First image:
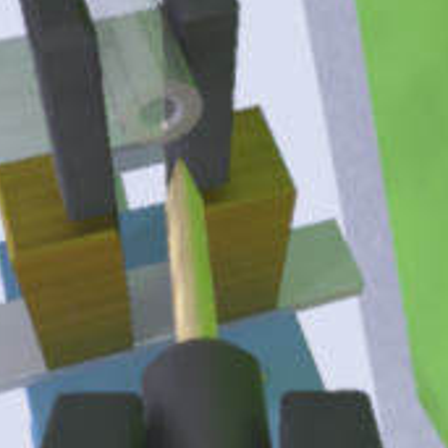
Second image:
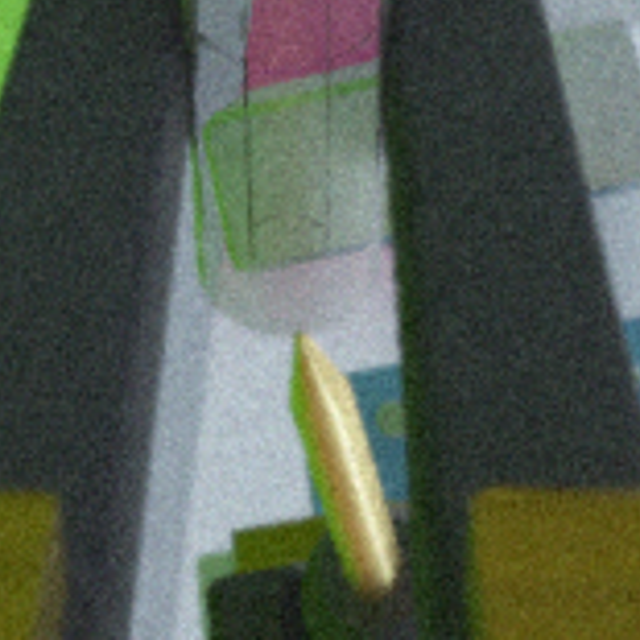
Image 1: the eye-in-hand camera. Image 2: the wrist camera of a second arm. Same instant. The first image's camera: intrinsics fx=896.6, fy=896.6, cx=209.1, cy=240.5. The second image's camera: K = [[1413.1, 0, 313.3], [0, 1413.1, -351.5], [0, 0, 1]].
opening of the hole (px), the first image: [161, 113]
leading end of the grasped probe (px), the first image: [179, 160]
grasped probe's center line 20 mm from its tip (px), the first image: [193, 295]
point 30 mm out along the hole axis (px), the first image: [230, 291]
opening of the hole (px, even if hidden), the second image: [288, 254]
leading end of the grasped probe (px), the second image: [299, 333]
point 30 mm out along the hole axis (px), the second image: [292, 539]
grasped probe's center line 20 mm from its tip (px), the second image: [355, 509]
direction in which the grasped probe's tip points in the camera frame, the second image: [-0.20, -0.87, -0.45]
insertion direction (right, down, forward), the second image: [0.00, -0.89, -0.46]
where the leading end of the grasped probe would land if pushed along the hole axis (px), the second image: [298, 217]
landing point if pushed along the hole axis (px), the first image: [155, 99]
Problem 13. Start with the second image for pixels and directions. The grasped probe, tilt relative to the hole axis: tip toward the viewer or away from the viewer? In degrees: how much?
away, 1°
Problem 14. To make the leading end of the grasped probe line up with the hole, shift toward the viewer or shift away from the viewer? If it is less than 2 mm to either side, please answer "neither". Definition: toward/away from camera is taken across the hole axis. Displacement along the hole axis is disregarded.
toward
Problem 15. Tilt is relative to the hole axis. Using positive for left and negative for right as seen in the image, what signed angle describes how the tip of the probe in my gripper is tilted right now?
12°
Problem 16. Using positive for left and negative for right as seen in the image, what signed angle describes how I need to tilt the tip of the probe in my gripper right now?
-12°
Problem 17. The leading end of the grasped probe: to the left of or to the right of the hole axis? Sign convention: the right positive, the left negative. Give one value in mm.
+0.6
